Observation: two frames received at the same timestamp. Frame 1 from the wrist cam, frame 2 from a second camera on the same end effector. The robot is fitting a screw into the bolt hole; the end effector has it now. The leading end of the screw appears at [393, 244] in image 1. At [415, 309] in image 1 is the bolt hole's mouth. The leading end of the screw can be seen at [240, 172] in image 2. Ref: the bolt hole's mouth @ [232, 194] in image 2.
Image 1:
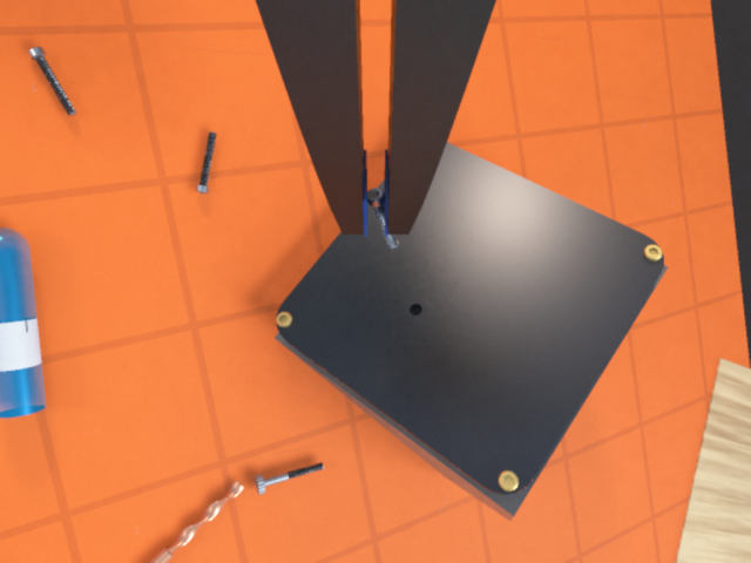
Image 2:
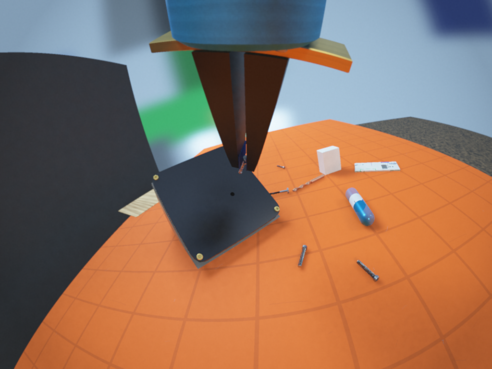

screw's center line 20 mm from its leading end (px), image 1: [376, 199]
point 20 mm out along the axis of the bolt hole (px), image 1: [408, 285]
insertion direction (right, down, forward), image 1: [0.18, 0.43, 0.88]
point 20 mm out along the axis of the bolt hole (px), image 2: [235, 183]
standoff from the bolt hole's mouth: 42 mm
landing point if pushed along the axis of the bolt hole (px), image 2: [232, 196]
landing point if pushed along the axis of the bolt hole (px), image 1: [412, 302]
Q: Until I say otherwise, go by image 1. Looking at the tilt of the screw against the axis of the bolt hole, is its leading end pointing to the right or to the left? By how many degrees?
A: right, 2°
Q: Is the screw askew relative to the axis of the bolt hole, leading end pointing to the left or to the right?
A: right
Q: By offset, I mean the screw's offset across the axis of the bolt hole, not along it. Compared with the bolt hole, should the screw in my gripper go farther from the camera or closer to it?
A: It should go closer to the camera.
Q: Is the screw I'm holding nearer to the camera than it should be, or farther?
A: It's farther than it should be.
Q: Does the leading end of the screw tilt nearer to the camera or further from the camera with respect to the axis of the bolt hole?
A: nearer
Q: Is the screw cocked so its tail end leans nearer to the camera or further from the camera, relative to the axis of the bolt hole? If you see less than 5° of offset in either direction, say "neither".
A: further
